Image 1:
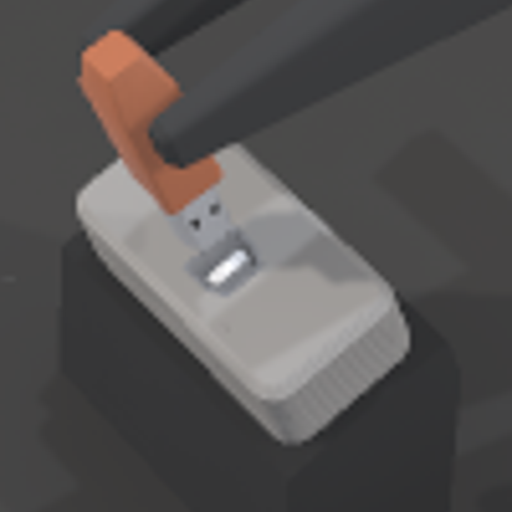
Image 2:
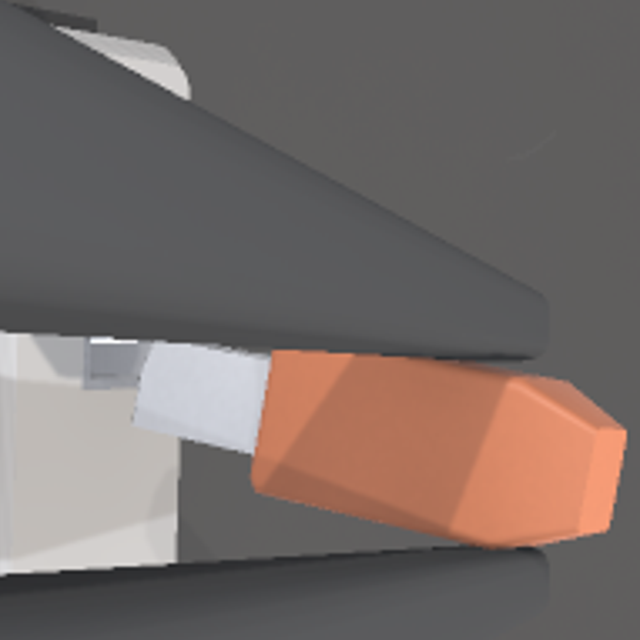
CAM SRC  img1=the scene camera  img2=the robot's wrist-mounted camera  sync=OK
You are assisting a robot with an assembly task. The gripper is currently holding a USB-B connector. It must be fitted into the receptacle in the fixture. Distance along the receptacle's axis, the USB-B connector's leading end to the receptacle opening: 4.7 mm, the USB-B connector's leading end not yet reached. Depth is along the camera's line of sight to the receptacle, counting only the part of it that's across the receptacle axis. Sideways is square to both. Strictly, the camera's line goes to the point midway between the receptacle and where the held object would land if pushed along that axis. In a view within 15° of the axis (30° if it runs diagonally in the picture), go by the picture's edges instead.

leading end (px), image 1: [205, 228]
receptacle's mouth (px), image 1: [226, 264]
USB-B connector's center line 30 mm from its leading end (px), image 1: [134, 95]
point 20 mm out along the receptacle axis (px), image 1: [191, 185]
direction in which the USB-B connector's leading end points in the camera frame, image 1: [0.33, 0.77, 0.55]
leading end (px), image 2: [165, 381]
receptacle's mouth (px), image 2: [122, 329]
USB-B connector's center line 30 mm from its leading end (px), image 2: [495, 456]
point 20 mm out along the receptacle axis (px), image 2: [334, 343]
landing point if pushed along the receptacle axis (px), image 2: [117, 378]
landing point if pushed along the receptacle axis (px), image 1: [213, 246]
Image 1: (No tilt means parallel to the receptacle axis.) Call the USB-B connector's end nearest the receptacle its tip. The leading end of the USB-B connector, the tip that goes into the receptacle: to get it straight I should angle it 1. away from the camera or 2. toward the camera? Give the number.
1
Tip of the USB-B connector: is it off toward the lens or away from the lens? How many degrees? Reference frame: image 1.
Toward the lens, 7°
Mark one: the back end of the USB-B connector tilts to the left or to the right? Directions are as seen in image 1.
left
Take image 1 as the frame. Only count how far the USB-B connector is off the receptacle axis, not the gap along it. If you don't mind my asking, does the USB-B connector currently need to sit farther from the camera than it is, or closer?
closer
